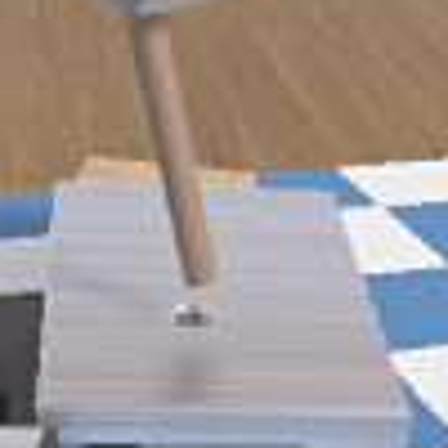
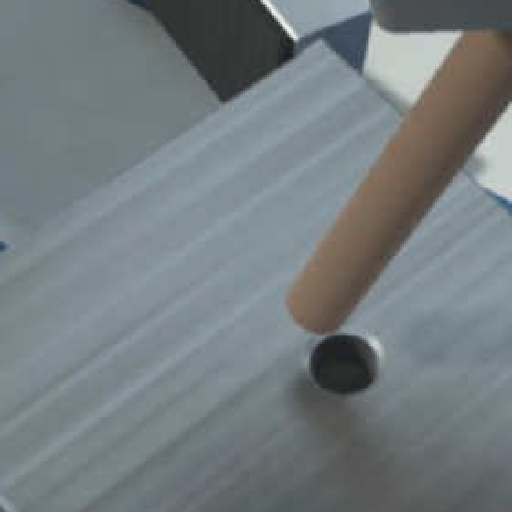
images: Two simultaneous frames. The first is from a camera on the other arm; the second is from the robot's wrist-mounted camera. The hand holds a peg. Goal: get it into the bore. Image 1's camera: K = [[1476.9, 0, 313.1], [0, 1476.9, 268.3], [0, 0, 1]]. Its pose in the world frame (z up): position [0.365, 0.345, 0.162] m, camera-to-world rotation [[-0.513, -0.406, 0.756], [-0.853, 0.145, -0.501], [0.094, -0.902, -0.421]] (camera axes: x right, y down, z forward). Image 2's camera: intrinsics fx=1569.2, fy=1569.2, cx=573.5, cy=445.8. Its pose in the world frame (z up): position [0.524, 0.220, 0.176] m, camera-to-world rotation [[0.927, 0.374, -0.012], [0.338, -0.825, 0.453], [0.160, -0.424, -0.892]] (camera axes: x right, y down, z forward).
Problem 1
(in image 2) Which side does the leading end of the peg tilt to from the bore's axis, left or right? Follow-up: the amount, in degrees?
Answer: left, 19°
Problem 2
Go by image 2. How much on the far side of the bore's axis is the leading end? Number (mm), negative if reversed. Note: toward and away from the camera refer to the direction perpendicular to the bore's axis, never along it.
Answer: 0.9
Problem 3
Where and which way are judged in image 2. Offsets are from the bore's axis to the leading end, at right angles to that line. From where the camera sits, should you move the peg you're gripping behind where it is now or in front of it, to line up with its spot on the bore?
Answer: In front
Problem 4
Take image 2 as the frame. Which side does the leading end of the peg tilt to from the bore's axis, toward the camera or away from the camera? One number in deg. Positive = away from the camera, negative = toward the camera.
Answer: -2
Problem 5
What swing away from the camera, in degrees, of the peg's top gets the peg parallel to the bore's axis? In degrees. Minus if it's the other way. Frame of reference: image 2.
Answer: -2
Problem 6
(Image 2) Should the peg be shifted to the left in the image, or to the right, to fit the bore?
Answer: It should be shifted to the right.
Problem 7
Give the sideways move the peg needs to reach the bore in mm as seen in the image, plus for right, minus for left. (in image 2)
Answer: +2.0 mm
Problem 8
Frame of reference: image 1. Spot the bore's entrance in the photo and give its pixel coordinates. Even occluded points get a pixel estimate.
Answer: [192, 316]
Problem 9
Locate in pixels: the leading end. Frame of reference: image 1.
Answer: [202, 282]
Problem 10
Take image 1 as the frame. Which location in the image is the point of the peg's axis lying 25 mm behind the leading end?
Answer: [156, 75]
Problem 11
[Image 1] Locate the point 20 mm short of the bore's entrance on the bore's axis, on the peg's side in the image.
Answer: [202, 162]
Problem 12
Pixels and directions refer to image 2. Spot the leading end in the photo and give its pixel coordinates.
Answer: [316, 306]
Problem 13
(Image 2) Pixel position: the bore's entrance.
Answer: [344, 360]
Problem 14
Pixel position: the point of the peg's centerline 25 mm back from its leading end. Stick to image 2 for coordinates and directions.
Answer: [479, 79]
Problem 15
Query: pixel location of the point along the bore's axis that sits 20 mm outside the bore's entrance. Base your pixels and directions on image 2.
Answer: [354, 196]
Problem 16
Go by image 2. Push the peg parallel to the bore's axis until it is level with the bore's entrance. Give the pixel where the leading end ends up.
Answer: [315, 347]
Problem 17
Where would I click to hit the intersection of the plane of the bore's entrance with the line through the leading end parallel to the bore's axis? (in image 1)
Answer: [199, 324]
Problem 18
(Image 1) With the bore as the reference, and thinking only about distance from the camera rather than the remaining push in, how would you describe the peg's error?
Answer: Closer to the camera than the target
